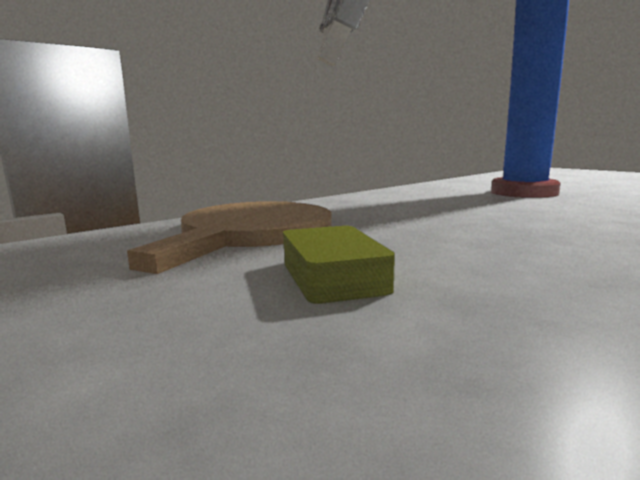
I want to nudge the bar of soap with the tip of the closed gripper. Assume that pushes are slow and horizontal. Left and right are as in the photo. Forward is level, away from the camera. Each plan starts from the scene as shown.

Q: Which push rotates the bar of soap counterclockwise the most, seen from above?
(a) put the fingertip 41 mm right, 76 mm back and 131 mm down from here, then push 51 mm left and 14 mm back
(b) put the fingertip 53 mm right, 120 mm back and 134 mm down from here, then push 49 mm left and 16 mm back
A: (a)

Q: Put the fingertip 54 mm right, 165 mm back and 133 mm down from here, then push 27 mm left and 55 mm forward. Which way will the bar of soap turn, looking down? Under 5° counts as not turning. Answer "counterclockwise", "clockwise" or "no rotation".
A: no rotation

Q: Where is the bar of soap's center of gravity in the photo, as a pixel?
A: (333, 259)

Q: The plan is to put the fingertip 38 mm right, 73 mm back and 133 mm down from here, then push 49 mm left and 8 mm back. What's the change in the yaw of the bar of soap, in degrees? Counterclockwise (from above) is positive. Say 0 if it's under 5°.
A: 33

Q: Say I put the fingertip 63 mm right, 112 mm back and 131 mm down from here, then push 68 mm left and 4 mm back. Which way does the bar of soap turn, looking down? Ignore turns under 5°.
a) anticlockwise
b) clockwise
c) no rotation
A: c
